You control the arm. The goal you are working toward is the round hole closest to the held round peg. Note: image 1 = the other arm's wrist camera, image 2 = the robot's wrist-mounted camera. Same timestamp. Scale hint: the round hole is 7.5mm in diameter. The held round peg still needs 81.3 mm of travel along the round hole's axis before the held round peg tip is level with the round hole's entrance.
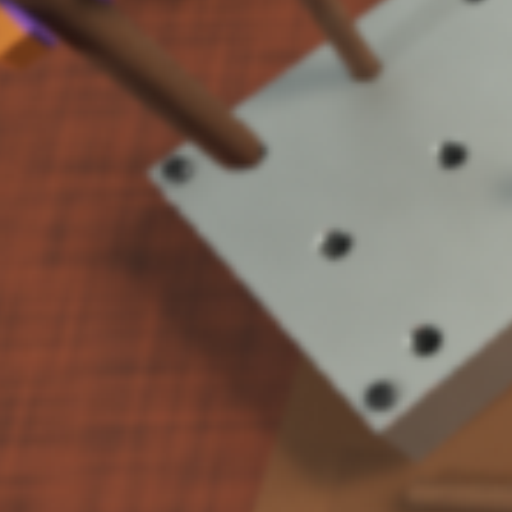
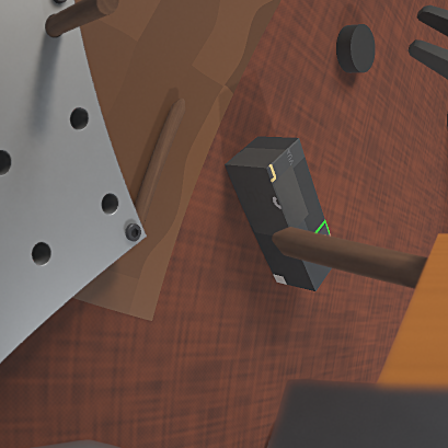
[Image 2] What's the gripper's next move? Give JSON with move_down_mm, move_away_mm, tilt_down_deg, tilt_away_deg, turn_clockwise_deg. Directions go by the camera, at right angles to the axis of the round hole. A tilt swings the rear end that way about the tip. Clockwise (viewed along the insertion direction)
{"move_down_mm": 0.3, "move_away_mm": -1.2, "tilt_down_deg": -3, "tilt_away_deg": -3, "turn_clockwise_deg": 0}
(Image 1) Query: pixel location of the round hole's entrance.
[424, 340]
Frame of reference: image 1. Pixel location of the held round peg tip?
[252, 162]
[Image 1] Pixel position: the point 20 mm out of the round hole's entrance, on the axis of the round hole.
[392, 306]
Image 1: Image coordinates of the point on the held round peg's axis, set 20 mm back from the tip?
[175, 97]
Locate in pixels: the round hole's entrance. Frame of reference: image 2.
[110, 203]
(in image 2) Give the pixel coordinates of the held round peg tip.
[275, 237]
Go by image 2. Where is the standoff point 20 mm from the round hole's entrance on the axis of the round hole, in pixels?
[137, 210]
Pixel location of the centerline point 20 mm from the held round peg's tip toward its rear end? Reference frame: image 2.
[343, 255]
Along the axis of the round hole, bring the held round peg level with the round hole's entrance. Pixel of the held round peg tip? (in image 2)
[113, 203]
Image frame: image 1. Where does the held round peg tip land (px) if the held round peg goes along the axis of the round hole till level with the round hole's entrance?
[426, 345]
